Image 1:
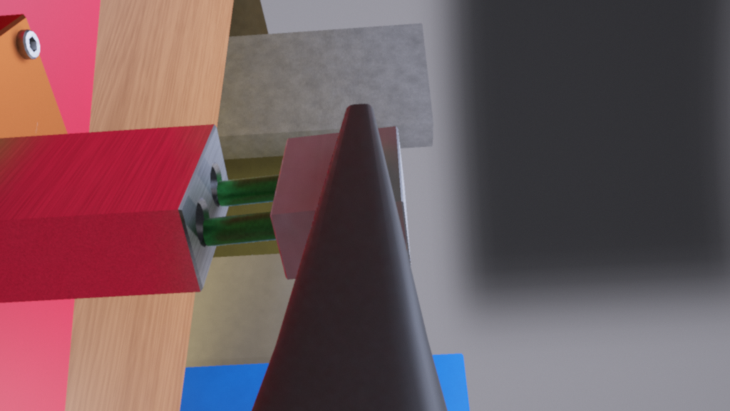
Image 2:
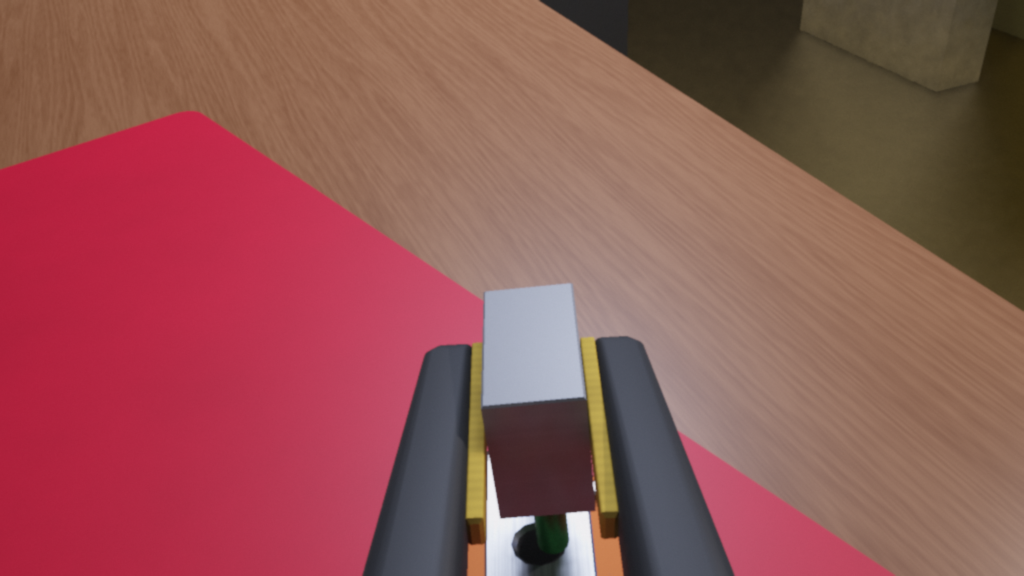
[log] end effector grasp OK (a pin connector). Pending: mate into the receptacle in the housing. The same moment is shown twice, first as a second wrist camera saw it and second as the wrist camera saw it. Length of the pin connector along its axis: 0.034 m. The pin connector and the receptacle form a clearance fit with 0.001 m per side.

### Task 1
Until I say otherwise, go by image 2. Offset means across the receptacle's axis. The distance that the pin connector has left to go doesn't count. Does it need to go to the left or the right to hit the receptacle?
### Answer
left

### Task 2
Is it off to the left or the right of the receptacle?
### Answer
right

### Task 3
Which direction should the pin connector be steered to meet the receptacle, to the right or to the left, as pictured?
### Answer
It should be steered to the left.

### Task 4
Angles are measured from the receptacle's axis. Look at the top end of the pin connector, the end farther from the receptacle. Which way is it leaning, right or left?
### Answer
Left

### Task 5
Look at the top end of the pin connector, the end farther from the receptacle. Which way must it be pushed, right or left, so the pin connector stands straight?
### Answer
Right

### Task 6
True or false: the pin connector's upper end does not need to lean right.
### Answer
false
